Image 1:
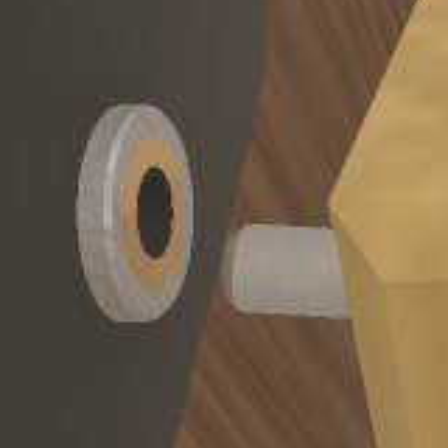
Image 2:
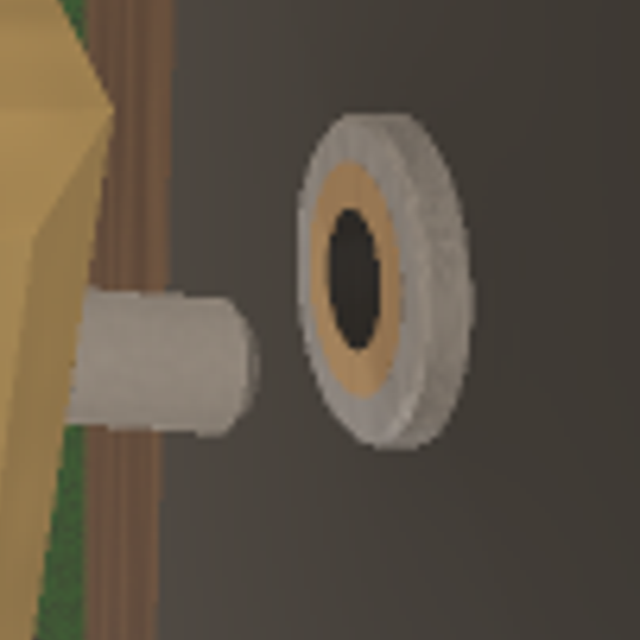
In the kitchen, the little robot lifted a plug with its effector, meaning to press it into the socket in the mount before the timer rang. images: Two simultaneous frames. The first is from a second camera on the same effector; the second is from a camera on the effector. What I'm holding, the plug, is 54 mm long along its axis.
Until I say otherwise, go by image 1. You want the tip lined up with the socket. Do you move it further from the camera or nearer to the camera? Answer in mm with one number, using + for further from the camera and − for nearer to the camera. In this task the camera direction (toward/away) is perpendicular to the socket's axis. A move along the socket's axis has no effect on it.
5.8
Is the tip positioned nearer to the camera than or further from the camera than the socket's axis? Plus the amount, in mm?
nearer, 5.8 mm
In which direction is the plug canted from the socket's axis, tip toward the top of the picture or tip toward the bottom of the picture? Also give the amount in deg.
up, 5°
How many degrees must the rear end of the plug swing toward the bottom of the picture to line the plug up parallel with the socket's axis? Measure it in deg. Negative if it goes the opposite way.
-5
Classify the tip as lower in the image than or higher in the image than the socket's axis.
lower
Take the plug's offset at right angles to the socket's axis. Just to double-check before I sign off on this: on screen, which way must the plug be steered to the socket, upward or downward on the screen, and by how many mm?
Upward, 4.1 mm
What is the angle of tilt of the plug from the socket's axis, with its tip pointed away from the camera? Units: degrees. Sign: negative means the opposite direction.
-4
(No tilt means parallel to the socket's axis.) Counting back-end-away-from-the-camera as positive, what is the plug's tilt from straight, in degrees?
4 degrees
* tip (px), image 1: [231, 266]
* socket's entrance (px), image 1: [154, 212]
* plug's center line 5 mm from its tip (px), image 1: [301, 270]
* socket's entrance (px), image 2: [353, 278]
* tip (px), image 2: [239, 367]
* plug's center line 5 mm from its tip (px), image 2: [135, 360]
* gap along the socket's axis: 7.9 mm
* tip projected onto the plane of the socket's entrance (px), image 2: [406, 364]
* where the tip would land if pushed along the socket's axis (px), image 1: [122, 269]
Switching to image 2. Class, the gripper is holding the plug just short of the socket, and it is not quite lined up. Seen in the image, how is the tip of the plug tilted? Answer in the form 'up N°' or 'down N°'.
down 5°
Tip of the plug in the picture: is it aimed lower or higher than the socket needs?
lower
